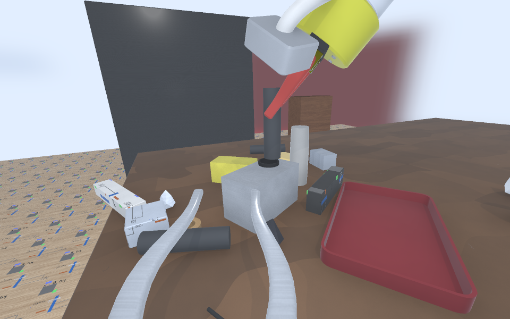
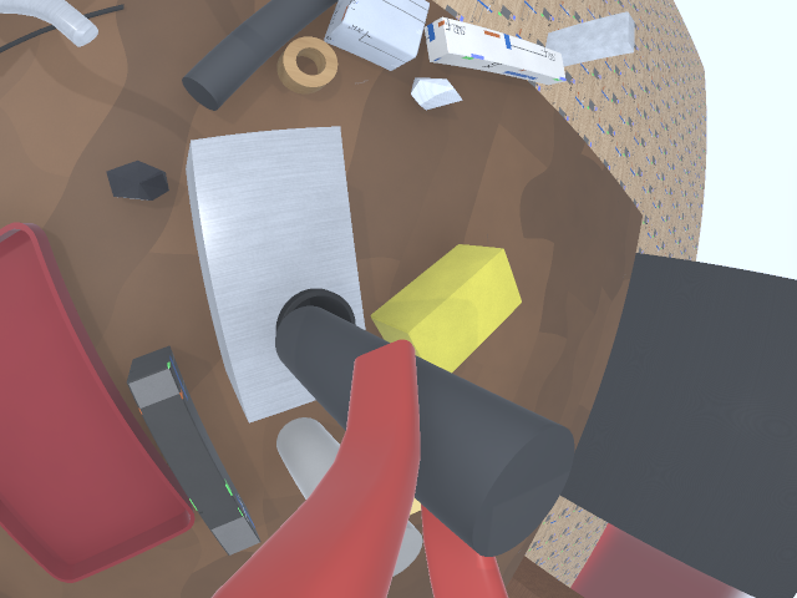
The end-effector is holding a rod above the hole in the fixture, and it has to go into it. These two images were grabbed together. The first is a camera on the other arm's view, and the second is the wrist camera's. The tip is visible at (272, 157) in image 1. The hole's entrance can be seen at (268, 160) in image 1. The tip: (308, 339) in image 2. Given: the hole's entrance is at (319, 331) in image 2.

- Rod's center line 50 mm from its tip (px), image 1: (272, 118)
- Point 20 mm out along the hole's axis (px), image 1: (268, 146)
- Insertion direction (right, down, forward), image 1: [0.03, 0.95, 0.32]
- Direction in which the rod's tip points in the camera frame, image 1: [0.03, 0.95, 0.32]
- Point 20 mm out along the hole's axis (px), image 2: (344, 348)
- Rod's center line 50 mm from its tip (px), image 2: (391, 402)
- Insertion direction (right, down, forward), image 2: [-0.54, -0.19, 0.82]
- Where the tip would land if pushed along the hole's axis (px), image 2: (301, 334)
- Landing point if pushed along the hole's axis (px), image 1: (272, 161)
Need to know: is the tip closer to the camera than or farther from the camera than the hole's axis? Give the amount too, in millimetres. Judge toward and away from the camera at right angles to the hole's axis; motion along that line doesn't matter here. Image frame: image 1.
Closer, 4.2 mm
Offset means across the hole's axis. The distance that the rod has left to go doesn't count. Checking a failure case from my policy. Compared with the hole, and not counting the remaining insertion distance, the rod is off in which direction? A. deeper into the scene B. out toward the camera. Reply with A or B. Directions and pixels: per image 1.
B
